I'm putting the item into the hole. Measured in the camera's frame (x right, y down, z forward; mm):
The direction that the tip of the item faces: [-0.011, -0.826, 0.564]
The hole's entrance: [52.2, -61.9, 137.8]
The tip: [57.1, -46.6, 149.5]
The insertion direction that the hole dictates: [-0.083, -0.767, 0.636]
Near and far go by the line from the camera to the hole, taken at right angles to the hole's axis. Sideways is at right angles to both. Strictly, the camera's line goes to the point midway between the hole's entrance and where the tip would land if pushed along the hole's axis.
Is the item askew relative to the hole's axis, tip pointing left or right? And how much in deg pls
7° right

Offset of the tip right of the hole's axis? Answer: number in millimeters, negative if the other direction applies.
-9

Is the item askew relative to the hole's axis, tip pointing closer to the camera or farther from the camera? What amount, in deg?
1° closer

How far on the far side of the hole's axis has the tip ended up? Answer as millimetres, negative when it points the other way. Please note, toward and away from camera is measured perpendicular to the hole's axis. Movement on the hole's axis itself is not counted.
17
